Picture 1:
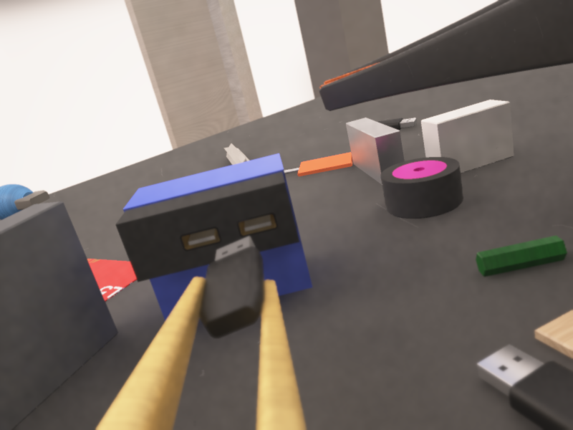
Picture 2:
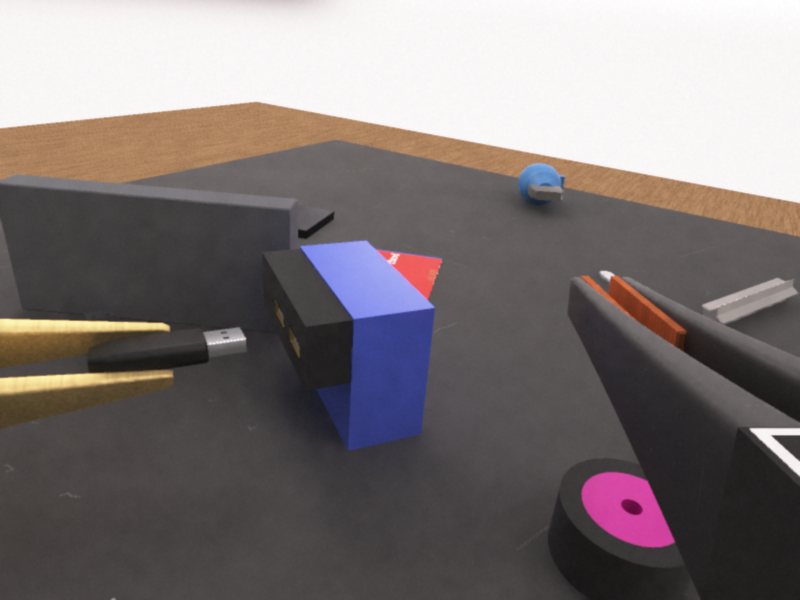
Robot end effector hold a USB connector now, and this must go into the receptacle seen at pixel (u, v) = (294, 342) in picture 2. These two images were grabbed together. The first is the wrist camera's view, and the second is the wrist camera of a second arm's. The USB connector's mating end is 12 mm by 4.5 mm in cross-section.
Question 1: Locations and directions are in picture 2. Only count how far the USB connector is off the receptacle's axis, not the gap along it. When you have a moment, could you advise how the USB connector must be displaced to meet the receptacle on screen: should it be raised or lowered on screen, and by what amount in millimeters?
Lowered, 3.4 mm
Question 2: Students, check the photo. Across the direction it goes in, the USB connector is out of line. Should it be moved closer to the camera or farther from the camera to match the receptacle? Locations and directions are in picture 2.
Closer
